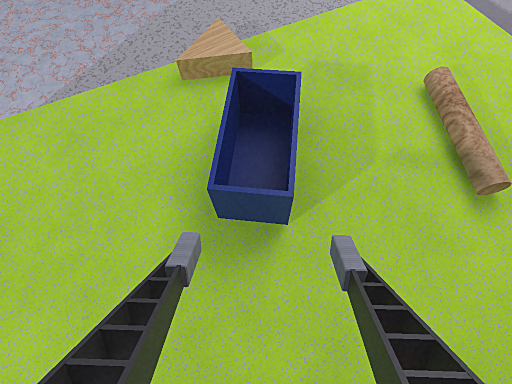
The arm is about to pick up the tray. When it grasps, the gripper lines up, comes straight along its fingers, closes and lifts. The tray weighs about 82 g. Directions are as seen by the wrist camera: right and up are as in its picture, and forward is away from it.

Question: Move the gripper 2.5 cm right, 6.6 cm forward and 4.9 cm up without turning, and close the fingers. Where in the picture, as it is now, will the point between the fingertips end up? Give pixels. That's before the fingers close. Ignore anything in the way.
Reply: (297, 157)

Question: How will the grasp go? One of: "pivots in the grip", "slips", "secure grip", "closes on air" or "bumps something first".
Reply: closes on air

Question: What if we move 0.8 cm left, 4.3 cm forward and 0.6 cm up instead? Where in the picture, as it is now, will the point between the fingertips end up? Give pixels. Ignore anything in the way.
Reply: (250, 222)
